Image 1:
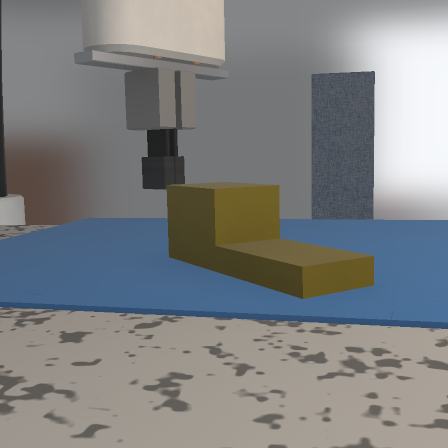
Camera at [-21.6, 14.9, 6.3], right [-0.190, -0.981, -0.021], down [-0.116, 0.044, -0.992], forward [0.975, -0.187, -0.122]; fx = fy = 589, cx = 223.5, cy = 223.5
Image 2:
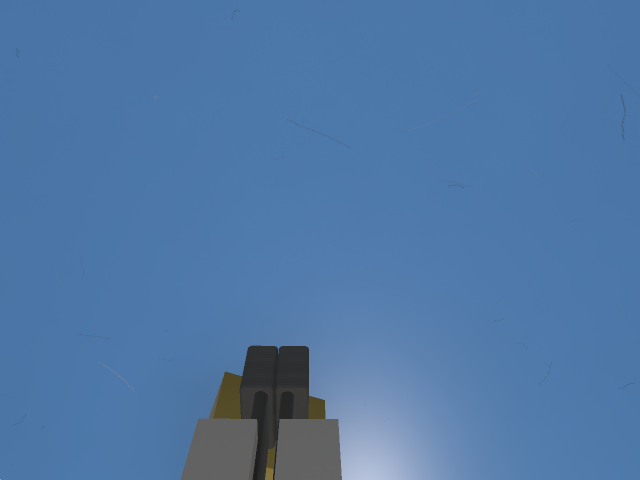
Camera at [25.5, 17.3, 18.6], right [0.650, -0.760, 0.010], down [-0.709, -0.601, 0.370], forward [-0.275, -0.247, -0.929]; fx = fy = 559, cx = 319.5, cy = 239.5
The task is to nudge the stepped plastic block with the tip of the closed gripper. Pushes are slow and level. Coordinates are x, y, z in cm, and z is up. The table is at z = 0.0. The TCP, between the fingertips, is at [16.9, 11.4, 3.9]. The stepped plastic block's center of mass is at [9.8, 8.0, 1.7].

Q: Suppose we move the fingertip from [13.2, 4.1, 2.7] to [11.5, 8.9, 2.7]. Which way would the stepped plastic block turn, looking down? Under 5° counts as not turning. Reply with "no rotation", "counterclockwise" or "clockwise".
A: counterclockwise
